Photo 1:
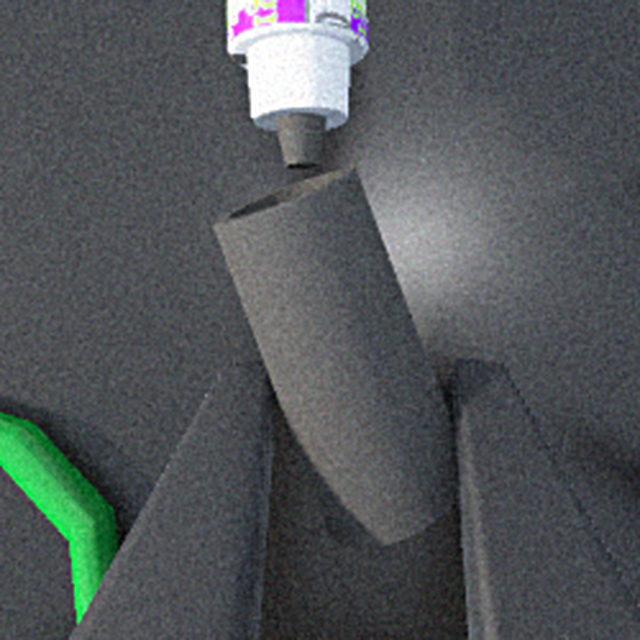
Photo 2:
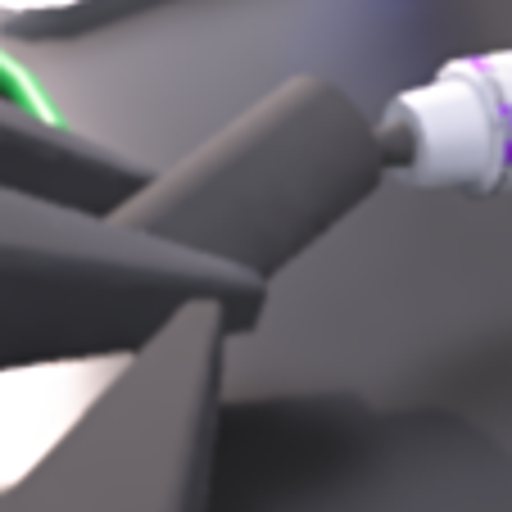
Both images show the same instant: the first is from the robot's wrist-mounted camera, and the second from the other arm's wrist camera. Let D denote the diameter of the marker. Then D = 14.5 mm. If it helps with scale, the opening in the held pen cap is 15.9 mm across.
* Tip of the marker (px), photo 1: [302, 166]
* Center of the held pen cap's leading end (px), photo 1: [285, 194]
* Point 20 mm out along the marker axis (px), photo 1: [306, 321]
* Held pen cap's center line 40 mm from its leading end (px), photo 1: [393, 481]
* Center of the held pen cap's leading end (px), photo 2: [333, 135]
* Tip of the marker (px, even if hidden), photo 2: [365, 151]
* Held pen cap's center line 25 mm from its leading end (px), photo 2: [208, 234]
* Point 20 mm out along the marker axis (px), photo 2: [237, 175]
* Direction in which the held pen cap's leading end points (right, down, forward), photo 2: [0.68, -0.61, 0.41]
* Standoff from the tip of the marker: 4.2 mm
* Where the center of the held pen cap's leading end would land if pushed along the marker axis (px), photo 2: [358, 130]
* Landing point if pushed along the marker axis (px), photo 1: [284, 163]

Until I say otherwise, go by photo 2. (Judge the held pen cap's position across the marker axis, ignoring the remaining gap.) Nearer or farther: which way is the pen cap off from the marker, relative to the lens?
Farther

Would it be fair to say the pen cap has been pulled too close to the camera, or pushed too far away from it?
pushed

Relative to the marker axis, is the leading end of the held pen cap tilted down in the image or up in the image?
Up

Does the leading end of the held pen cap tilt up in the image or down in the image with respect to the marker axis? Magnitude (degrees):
Up, 23°

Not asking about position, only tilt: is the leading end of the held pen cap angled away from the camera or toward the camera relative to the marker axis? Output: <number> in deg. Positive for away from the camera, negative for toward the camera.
10

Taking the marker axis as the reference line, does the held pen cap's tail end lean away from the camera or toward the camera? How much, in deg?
Toward, 10°
